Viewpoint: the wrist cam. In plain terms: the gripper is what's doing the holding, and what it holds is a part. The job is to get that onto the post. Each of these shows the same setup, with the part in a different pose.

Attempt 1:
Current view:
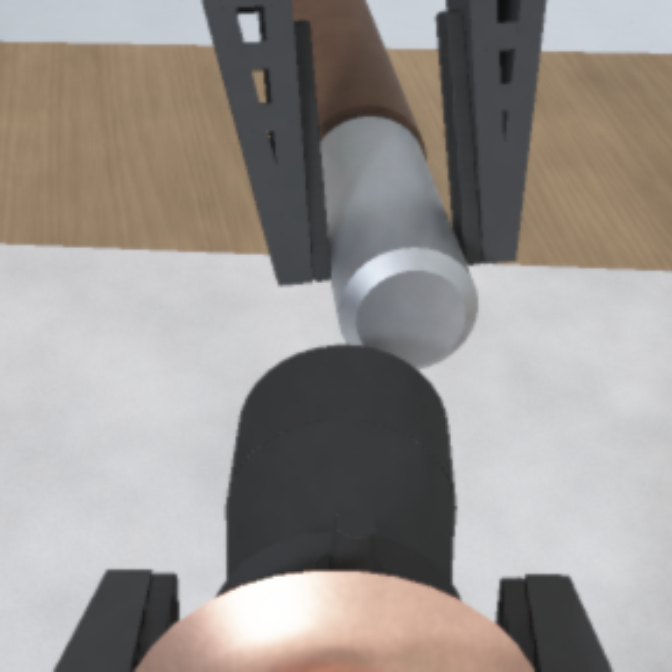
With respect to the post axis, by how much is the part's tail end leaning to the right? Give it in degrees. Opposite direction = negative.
-7
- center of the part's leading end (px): (343, 433)

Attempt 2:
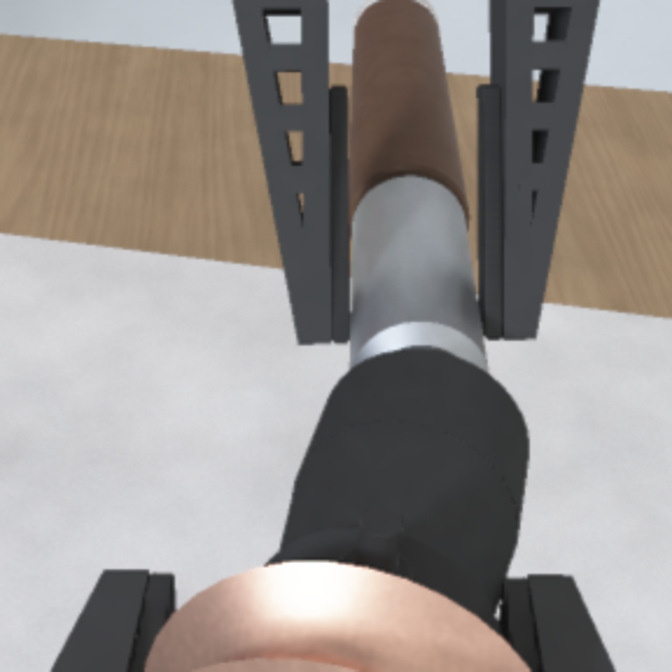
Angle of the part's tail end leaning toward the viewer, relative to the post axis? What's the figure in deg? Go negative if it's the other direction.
1
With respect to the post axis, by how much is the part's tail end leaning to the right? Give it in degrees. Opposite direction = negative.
-11
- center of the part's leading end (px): (424, 438)
